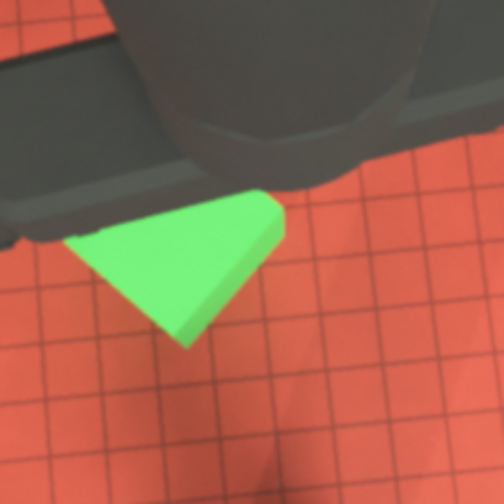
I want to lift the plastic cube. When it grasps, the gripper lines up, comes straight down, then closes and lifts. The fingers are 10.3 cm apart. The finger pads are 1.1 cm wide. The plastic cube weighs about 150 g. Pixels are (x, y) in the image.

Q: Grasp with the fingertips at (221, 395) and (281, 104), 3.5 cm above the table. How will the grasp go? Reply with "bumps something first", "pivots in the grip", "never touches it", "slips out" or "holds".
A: slips out
